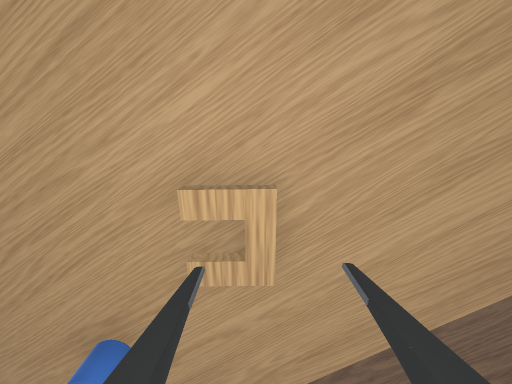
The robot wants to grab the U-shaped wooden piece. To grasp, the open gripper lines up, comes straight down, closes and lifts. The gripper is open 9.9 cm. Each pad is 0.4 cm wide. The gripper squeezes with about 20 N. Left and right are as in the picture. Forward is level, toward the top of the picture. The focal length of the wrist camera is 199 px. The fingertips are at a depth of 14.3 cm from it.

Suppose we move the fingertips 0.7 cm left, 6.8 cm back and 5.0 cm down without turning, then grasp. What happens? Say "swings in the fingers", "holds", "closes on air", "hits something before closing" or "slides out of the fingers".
closes on air

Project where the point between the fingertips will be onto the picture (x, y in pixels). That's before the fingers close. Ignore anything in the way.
(260, 290)

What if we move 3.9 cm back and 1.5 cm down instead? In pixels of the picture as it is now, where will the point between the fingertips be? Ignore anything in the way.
(270, 294)
